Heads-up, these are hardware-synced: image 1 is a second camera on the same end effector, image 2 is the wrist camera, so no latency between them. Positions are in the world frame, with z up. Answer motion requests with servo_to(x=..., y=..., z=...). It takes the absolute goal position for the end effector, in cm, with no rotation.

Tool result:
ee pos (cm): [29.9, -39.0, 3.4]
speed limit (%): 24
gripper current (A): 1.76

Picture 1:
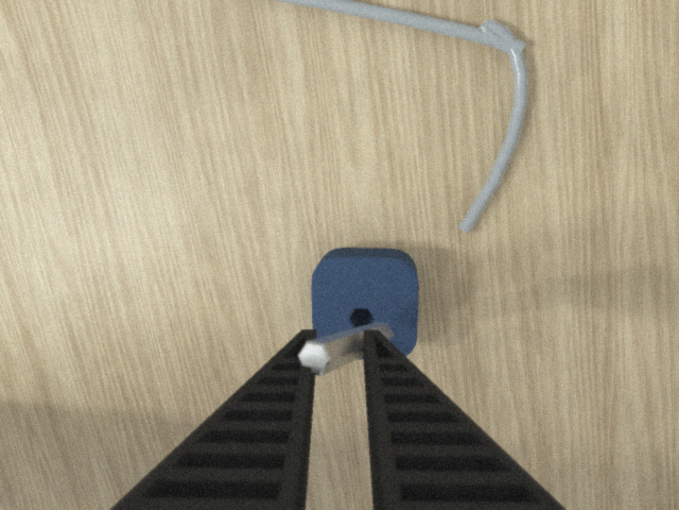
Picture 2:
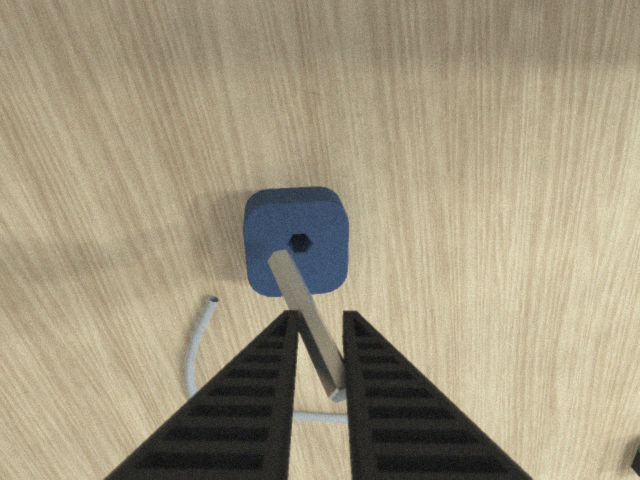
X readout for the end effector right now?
29.9

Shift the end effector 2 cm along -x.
servo_to(x=27.9, y=-39.0, z=3.4)

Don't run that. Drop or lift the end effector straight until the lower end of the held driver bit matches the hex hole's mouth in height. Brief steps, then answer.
Now at [29.9, -39.0, 3.4]
Move by [0.0, 0.0, -1.1]
x: 29.9 + 0.0 = 29.9
y: -39.0 + 0.0 = -39.0
z: 3.4 - 1.1 = 2.3
Final answer: servo_to(x=29.9, y=-39.0, z=2.3)

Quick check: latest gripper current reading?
1.76 A
